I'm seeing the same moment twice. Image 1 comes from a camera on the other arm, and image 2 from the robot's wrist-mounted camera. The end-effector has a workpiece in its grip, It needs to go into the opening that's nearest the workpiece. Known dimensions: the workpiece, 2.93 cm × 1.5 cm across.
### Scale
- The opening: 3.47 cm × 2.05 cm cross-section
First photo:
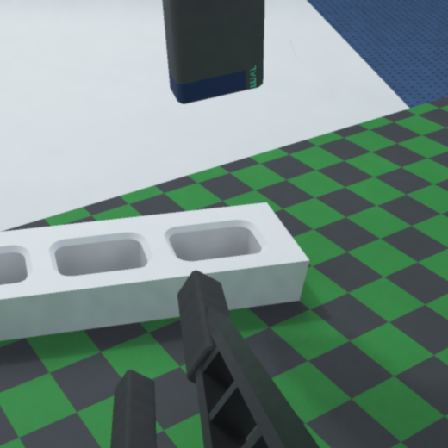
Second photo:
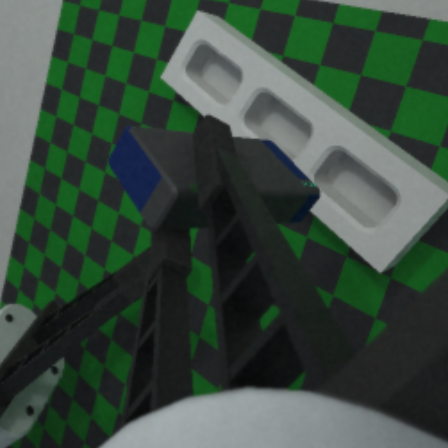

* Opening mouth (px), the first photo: (215, 239)
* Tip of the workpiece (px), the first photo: (215, 87)
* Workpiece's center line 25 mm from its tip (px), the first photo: (213, 10)
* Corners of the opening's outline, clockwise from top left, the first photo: (166, 230), (247, 221), (266, 249), (180, 259)
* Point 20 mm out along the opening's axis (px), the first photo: (221, 195)
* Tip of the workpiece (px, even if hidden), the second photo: (284, 180)
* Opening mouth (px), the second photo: (351, 188)
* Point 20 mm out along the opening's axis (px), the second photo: (332, 191)
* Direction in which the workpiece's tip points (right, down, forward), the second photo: [0.77, 0.07, 0.63]
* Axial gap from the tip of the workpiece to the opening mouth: 59.4 mm
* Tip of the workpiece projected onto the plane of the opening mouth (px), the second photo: (349, 172)
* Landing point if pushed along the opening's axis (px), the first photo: (200, 234)
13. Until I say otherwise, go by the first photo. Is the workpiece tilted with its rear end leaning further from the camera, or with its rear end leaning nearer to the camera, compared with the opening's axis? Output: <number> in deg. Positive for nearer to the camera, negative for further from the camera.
6
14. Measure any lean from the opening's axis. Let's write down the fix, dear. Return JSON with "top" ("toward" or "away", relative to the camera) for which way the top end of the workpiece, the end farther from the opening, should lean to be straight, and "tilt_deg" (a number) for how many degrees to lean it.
{"top": "away", "tilt_deg": 6}
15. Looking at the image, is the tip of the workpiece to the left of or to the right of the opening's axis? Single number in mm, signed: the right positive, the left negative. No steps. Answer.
-6.3
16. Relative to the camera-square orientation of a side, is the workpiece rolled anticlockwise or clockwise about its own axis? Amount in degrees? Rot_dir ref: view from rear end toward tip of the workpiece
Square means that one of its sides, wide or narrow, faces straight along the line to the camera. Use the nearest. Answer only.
Anticlockwise, 16 degrees
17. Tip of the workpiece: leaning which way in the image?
Right
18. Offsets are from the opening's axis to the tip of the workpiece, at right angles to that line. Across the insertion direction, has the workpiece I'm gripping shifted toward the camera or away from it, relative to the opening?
It has shifted away from the camera.
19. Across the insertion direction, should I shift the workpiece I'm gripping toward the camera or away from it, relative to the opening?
I should shift it toward the camera.
